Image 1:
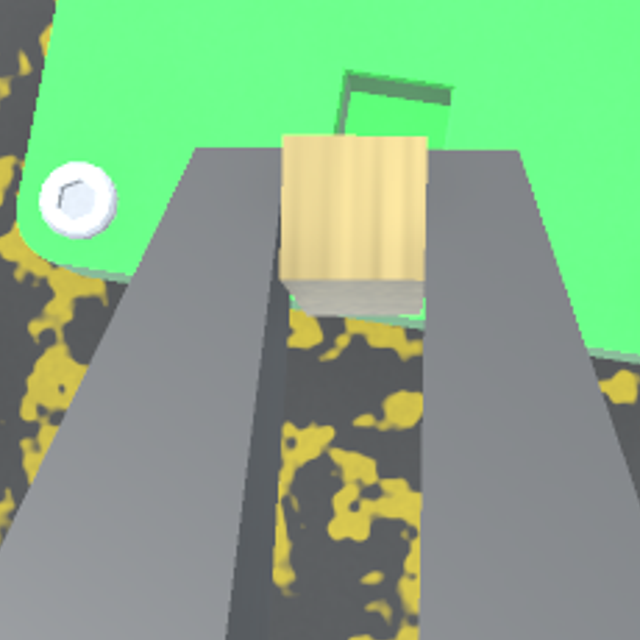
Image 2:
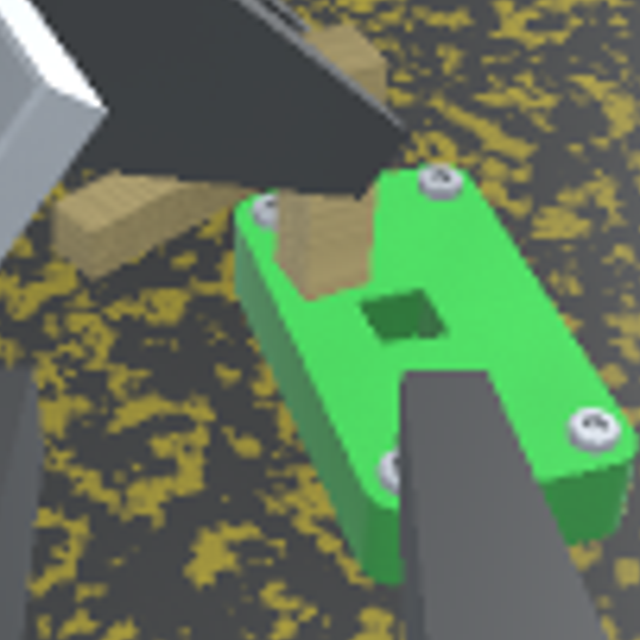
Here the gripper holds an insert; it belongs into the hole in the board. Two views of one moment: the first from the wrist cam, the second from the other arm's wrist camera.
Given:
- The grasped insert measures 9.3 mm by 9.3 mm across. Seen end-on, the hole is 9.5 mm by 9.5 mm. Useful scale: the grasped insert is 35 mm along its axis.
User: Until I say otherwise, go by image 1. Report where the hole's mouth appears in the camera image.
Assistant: (391, 133)
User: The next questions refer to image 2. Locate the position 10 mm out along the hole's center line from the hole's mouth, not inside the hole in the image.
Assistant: (407, 262)
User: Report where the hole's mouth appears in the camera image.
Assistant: (402, 317)
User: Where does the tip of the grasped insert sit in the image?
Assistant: (321, 271)
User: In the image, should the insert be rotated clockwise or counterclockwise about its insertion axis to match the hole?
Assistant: clockwise
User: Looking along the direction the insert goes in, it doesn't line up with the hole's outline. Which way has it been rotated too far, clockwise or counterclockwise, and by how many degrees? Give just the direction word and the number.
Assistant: counterclockwise 9
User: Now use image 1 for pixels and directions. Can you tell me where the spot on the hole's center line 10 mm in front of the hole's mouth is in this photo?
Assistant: (388, 114)
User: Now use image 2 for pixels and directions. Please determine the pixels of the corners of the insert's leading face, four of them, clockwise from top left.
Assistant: (273, 259), (336, 241), (369, 283), (305, 302)
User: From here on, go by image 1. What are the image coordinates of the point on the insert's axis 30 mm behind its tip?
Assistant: (355, 216)
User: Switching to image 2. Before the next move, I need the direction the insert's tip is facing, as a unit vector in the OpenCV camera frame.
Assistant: [-0.04, 0.75, 0.66]
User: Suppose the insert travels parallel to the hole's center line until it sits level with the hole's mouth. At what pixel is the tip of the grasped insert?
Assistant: (317, 333)
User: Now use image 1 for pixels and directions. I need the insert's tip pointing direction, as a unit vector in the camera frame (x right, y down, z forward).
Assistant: [-0.02, 0.20, 0.98]
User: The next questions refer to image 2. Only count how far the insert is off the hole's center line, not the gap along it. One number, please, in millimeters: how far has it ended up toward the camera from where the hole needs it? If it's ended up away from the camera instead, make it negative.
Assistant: +4.7 mm
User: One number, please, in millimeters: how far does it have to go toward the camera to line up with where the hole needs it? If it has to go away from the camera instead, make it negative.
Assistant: -4.7 mm
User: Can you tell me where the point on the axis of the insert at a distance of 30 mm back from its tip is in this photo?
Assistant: (333, 85)
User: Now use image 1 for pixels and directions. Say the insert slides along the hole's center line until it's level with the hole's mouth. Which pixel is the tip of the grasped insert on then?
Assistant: (369, 270)
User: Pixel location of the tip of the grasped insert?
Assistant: (364, 258)
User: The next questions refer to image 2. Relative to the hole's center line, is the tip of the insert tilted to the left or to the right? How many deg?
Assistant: 0°
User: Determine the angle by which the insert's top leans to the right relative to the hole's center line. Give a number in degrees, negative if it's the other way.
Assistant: 0
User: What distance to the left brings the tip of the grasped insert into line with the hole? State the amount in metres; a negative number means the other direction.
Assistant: -0.0113
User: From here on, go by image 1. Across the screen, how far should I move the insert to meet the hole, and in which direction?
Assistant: 1.9 mm to the right
